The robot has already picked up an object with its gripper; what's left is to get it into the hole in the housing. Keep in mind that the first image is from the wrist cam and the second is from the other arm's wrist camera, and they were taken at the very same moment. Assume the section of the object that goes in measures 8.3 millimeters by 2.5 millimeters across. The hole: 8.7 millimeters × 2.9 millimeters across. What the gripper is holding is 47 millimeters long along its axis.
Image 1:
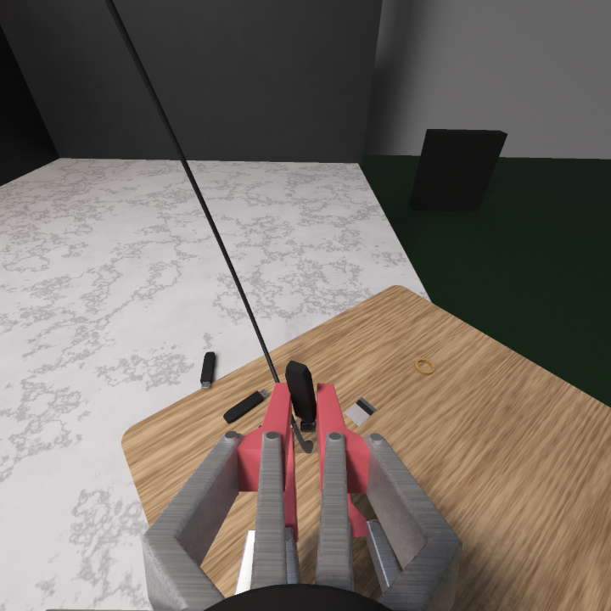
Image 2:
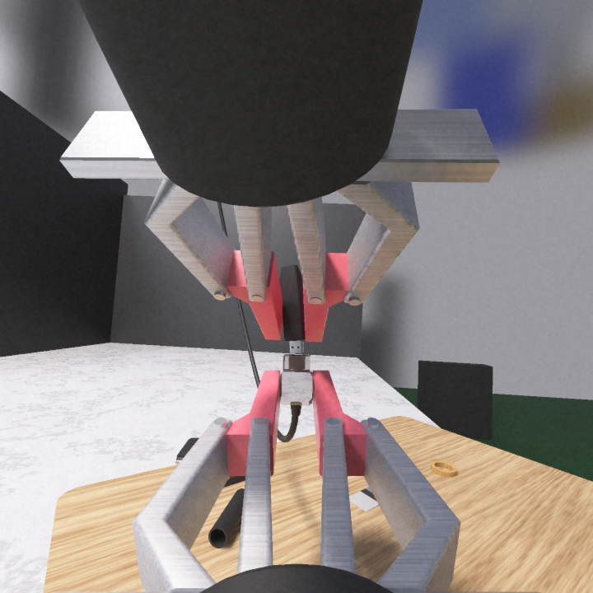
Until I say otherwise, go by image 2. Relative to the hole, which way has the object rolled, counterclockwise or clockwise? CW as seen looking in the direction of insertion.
clockwise

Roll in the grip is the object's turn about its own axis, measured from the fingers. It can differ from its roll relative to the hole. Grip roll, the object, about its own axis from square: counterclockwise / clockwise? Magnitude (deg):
clockwise, 27°
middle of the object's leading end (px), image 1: [308, 421]
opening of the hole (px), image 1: [308, 423]
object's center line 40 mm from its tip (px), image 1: [298, 375]
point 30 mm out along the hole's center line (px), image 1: [307, 390]
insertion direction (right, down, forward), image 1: [0.01, 0.77, 0.64]
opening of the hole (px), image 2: [297, 355]
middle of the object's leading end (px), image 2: [297, 353]
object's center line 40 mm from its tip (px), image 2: [290, 278]
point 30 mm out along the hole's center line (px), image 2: [298, 298]
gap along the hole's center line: 1.0 mm
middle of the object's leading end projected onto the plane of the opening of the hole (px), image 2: [297, 355]
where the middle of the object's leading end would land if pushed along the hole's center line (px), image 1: [308, 422]
